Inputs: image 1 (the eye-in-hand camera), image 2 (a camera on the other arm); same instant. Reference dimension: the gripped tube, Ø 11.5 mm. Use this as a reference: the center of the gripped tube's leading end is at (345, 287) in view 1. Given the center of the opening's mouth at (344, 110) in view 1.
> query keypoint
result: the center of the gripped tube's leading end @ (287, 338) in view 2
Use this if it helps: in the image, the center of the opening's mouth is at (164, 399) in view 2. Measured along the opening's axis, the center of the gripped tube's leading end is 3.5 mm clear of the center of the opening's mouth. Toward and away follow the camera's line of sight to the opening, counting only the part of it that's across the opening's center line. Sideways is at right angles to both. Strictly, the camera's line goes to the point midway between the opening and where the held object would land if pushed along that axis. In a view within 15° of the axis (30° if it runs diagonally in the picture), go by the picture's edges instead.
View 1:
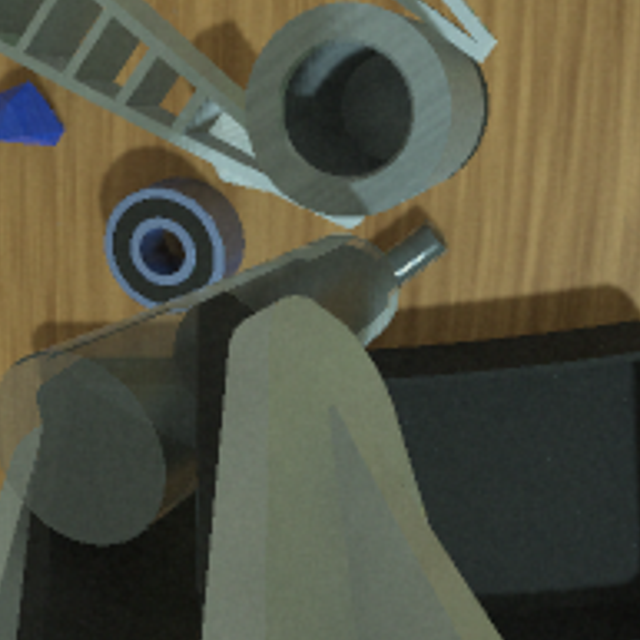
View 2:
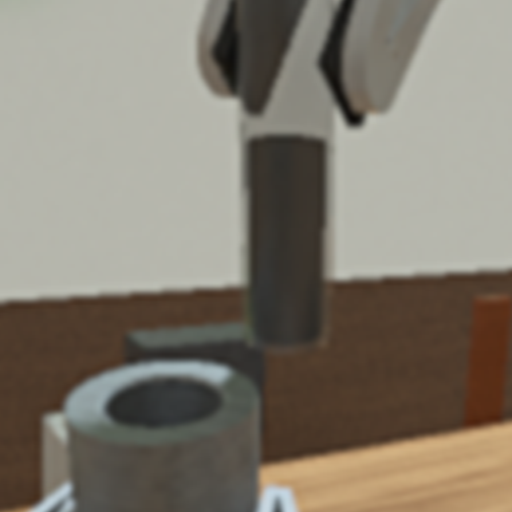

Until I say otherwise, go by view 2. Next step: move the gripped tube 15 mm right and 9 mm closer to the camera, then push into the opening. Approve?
No. That move goes the wrong way. Move the gripped tube 15 mm left and 9 mm closer to the camera. Then push it straight in.

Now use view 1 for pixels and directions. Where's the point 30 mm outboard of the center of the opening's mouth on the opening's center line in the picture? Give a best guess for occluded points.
(215, 117)

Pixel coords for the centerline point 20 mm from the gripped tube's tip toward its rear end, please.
(266, 338)

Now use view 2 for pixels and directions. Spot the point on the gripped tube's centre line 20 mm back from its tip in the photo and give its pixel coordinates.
(286, 190)

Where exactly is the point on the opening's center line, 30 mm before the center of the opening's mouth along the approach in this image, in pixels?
(152, 153)

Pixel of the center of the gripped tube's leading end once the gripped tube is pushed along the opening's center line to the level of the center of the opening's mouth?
(287, 362)

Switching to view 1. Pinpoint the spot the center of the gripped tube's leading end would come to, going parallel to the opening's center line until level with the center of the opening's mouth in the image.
(356, 280)
